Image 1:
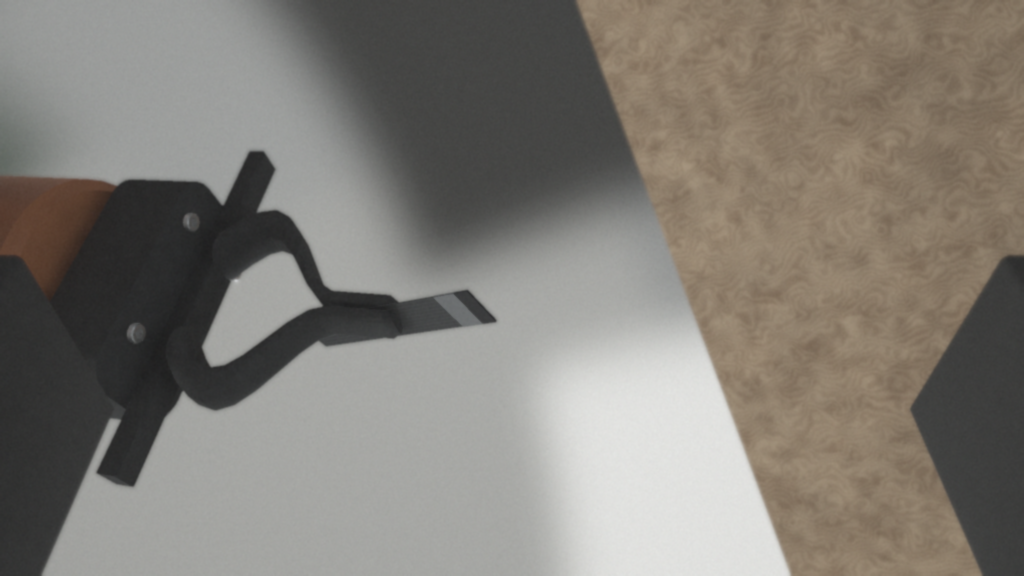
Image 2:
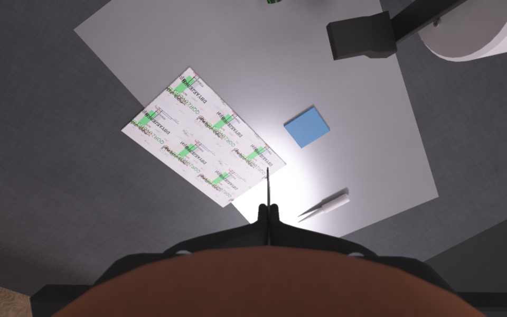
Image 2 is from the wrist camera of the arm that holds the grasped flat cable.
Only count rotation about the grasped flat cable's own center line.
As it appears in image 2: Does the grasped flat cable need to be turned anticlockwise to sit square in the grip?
No
